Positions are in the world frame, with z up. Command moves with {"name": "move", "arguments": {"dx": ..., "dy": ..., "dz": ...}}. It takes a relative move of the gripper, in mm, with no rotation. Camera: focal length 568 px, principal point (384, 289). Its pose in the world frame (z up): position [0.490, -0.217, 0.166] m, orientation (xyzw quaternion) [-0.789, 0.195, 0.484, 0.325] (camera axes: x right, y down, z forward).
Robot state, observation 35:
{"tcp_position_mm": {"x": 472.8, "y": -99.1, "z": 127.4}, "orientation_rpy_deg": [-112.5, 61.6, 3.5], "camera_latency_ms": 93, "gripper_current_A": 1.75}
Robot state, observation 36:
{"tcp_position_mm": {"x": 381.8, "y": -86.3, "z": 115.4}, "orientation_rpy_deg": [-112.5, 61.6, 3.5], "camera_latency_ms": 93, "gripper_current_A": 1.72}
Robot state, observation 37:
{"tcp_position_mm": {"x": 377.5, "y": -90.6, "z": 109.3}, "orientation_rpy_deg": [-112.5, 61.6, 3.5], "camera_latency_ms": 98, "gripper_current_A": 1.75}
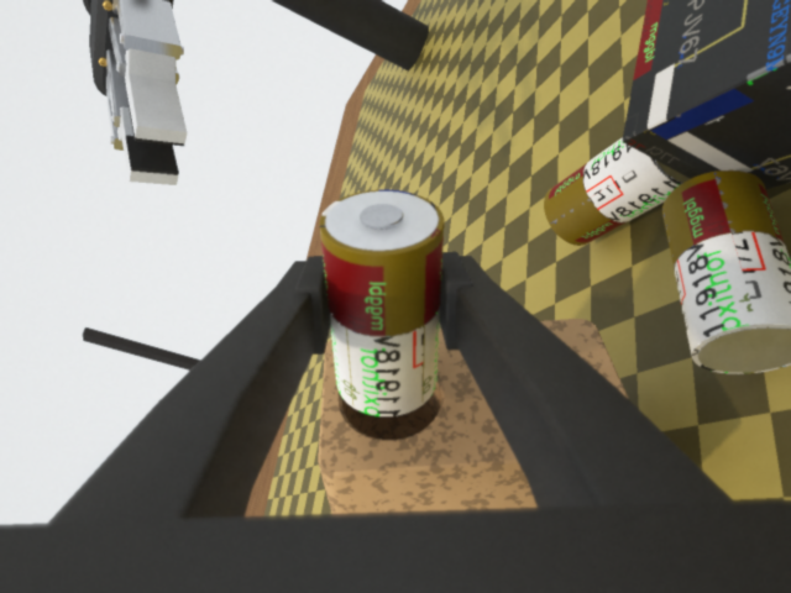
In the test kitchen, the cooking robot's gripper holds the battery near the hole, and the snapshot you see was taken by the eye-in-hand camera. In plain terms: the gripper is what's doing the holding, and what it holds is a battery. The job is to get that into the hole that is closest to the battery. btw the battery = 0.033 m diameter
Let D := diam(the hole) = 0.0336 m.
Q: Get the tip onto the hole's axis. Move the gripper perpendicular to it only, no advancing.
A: {"name": "move", "arguments": {"dx": 0.7, "dy": -2.0, "dz": -0.9}}
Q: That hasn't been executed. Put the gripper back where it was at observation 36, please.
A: {"name": "move", "arguments": {"dx": 4.3, "dy": 4.3, "dz": 6.1}}
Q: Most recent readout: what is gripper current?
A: 1.75 A
